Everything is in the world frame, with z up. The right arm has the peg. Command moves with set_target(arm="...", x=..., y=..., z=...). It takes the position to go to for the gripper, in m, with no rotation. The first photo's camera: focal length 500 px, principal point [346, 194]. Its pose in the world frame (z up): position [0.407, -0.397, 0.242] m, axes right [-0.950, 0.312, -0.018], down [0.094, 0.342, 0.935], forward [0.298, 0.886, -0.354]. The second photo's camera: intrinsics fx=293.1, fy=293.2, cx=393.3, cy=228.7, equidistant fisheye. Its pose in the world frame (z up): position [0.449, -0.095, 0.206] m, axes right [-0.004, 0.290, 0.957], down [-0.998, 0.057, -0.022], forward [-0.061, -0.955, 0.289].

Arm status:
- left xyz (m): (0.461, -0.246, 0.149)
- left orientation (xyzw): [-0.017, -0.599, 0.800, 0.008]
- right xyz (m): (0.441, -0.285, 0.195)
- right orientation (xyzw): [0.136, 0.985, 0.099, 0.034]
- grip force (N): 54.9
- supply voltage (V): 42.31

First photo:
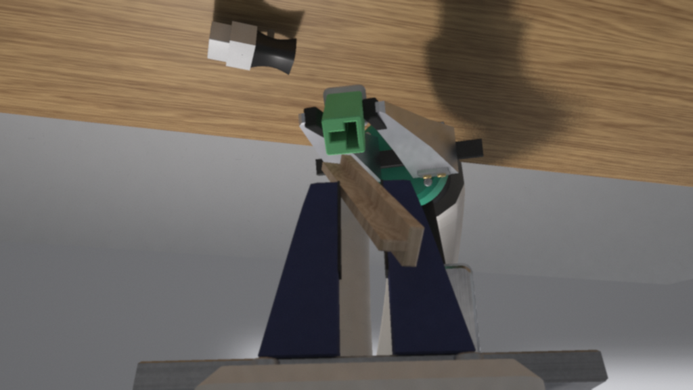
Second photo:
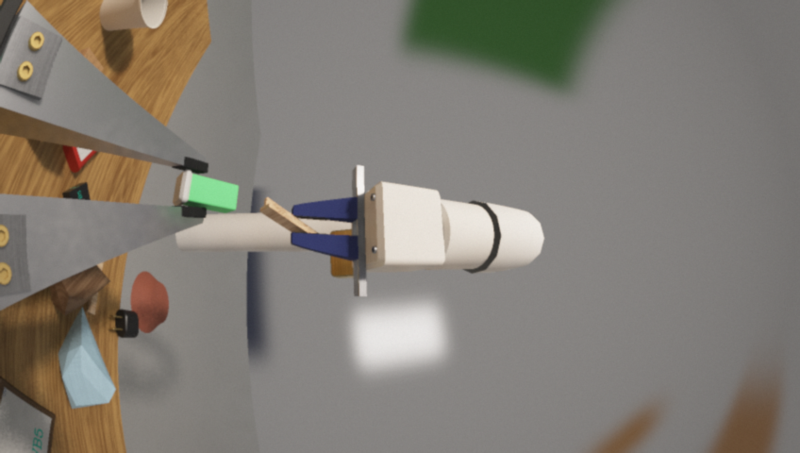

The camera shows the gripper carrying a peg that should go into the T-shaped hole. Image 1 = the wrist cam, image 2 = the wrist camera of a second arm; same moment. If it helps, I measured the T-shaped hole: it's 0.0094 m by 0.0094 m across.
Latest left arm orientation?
[-0.017, -0.599, 0.800, 0.008]

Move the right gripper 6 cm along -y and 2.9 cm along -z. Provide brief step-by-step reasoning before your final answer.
Now at (0.441, -0.285, 0.195)
Move by (0.000, -0.060, -0.029)
x: 0.441 + 0.000 = 0.441
y: -0.285 - 0.060 = -0.345
z: 0.195 - 0.029 = 0.166
=> set_target(arm="right", x=0.441, y=-0.345, z=0.166)
